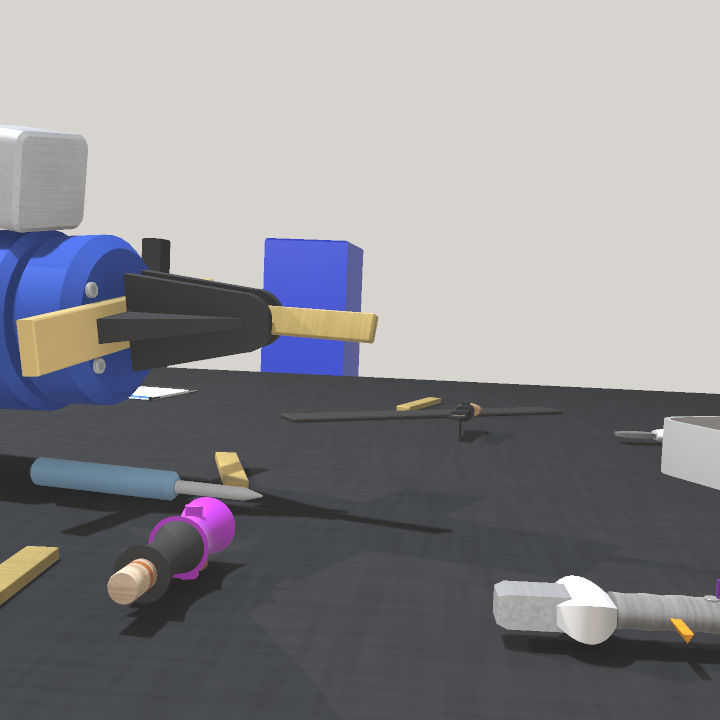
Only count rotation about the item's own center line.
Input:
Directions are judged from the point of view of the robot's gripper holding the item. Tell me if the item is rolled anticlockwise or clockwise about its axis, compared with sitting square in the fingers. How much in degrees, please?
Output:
anticlockwise, 24.8°
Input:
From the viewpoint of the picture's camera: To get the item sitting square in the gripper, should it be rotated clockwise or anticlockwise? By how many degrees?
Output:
anticlockwise, 24.8°
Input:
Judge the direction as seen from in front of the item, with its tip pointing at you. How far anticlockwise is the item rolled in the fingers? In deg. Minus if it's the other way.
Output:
-24.8
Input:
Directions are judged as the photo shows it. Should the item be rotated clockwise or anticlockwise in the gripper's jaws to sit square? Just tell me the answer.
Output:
anticlockwise
